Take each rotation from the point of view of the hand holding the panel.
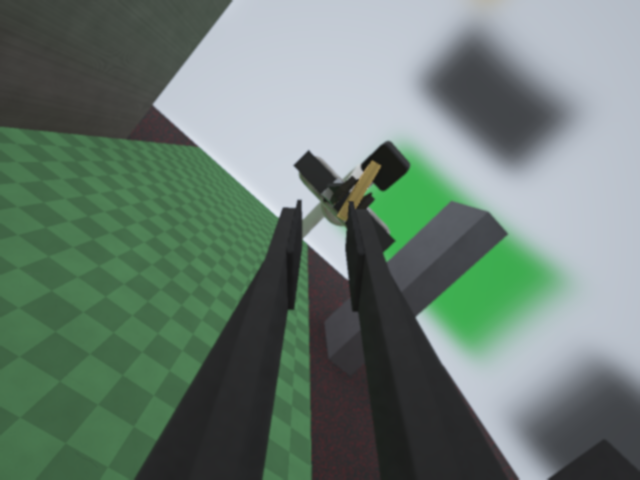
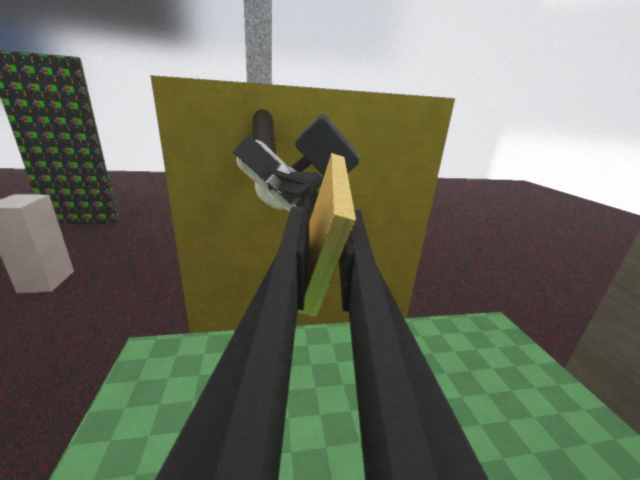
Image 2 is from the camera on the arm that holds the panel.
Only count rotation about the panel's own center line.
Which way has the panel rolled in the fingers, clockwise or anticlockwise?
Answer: clockwise
